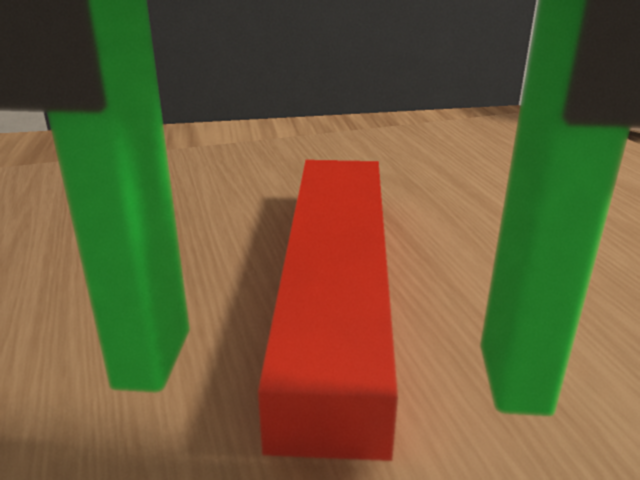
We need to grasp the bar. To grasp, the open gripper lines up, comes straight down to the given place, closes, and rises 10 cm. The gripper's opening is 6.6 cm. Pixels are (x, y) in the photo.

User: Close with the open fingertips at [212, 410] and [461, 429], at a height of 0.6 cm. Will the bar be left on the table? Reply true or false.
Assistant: false
